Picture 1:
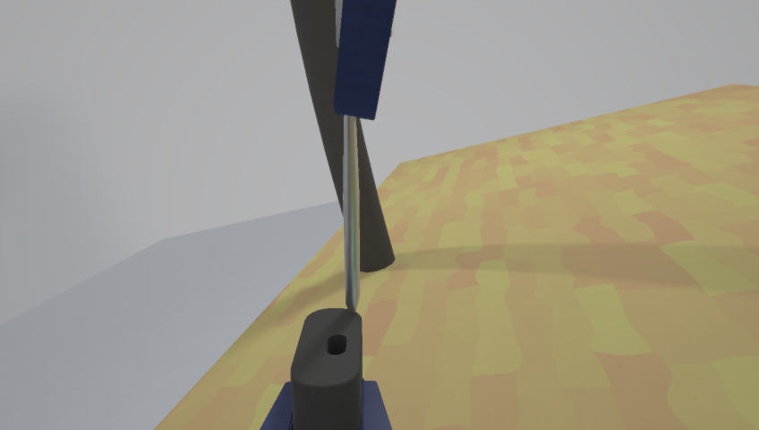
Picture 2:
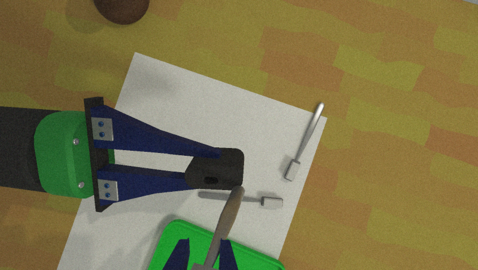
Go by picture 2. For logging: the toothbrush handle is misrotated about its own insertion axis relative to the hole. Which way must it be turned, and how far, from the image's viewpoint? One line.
counterclockwise 8 degrees
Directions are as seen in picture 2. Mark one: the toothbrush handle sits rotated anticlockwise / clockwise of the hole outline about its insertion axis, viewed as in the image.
clockwise
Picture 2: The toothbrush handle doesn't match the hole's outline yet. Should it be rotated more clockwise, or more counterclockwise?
It should be rotated more counterclockwise.
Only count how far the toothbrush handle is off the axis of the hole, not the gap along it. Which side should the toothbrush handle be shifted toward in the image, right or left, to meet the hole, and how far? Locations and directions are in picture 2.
Left, 20.2 mm
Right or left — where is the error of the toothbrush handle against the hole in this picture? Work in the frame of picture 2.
Right
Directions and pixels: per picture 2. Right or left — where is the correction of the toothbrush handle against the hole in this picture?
Left
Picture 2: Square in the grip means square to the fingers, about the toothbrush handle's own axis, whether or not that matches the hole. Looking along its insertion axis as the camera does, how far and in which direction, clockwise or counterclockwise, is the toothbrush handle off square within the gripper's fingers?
It's 8° clockwise off square in the fingers.
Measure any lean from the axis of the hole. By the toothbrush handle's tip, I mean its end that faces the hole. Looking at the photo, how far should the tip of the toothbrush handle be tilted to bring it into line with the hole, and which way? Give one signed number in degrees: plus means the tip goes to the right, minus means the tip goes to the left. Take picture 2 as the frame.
-8°
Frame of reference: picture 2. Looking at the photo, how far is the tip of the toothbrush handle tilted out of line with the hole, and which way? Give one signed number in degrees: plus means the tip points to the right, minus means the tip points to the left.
8°
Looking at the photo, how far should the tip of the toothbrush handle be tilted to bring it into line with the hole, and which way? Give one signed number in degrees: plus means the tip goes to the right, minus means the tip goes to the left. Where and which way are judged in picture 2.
-8°
